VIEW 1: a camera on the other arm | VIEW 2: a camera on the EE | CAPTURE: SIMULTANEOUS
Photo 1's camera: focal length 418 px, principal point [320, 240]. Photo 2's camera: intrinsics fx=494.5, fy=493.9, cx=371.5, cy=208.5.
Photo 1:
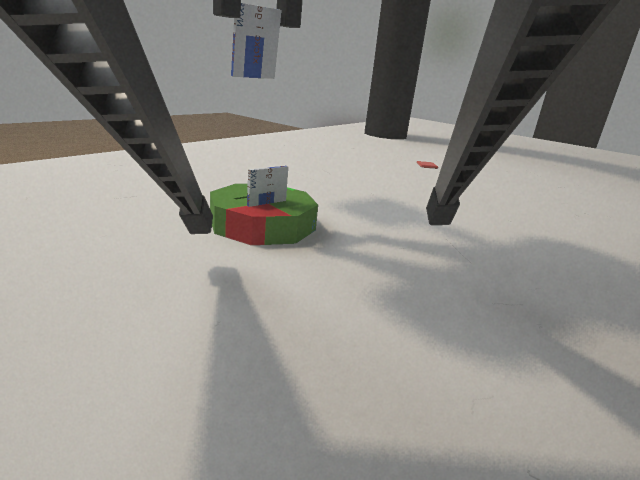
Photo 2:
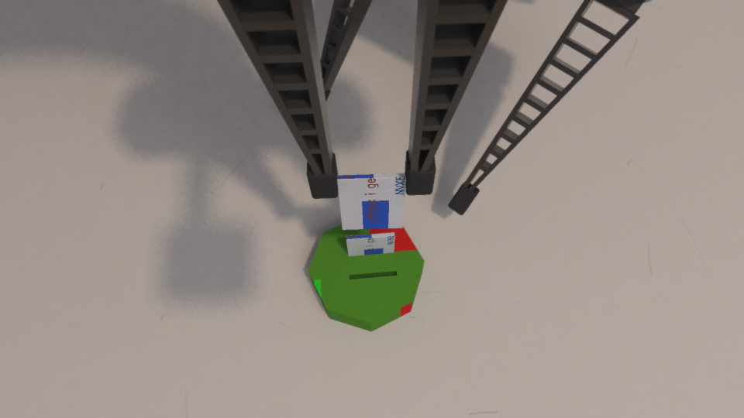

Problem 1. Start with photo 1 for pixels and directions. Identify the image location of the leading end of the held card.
[253, 77]
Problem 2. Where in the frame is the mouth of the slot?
[253, 196]
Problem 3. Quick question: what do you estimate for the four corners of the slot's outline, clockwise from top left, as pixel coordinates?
[233, 198], [270, 192], [272, 194], [235, 199]
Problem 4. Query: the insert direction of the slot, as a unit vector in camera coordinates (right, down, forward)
[-0.10, 0.91, 0.39]
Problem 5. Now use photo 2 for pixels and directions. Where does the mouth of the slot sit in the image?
[373, 275]
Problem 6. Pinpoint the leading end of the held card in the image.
[372, 227]
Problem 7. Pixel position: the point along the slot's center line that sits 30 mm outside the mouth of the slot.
[372, 250]
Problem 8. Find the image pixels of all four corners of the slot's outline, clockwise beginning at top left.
[349, 274], [396, 270], [397, 275], [349, 279]
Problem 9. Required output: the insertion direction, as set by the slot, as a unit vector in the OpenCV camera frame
[0.02, 0.49, 0.87]
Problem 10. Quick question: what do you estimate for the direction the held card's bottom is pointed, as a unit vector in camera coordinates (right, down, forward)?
[0.01, 0.58, 0.81]
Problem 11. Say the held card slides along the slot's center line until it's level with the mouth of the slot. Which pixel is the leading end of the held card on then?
[374, 282]
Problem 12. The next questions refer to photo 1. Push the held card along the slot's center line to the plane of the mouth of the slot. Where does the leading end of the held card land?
[248, 193]
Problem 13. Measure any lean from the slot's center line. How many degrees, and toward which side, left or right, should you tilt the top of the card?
2 degrees, left
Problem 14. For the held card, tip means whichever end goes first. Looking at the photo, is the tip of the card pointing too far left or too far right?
It's pointing too far left.
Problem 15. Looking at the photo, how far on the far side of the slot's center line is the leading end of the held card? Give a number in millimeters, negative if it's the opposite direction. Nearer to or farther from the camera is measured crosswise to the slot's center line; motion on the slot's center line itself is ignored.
3.3
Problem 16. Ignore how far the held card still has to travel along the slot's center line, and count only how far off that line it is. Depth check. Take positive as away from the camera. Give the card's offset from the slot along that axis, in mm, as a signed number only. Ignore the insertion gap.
+3.3
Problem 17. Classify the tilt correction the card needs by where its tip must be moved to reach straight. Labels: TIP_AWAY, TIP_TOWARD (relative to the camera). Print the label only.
TIP_TOWARD
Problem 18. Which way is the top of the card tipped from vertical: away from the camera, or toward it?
toward
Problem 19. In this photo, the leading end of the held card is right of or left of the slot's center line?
Left
